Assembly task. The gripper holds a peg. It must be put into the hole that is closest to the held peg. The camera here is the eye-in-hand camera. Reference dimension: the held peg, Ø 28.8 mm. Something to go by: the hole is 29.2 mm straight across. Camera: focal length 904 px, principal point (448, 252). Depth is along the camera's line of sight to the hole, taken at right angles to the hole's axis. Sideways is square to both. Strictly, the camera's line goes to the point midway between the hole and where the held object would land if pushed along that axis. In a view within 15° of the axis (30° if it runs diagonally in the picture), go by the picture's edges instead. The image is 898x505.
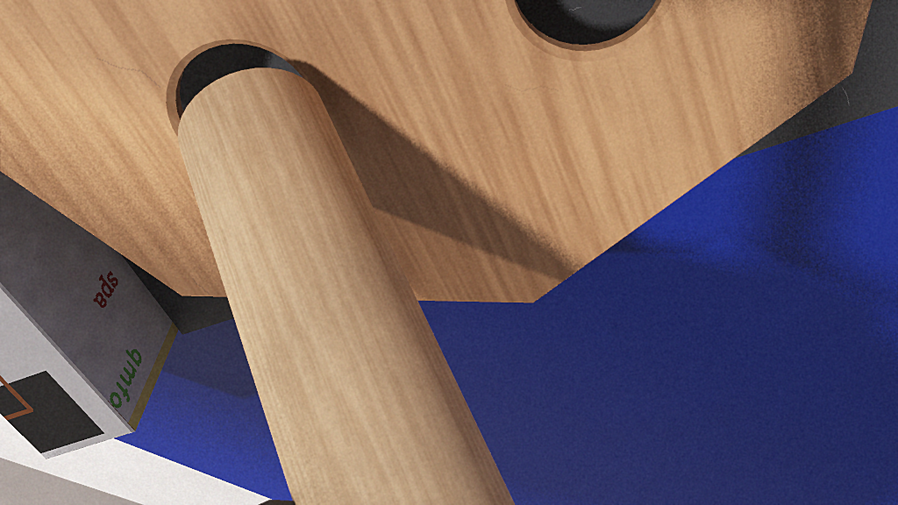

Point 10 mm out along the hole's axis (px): (233, 136)
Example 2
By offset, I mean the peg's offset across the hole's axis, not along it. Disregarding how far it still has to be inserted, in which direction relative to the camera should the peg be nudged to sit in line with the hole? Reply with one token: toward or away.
away
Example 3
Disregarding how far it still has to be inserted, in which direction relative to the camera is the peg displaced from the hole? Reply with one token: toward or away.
toward
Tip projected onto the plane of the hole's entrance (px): (264, 103)
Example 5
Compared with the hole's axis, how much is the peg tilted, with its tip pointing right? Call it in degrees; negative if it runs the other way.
-29.0
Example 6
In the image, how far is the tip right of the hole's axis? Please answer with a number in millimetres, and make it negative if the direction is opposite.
2.7
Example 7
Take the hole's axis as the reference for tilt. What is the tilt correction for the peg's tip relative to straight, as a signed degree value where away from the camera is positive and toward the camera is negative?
+1.8°
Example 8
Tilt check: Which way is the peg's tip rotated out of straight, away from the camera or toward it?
The tip is rotated 1.8° toward the camera.
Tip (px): (253, 128)
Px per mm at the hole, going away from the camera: 4.2
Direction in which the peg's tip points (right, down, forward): [-0.38, -0.73, 0.57]
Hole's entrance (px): (244, 113)
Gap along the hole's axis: 10.5 mm
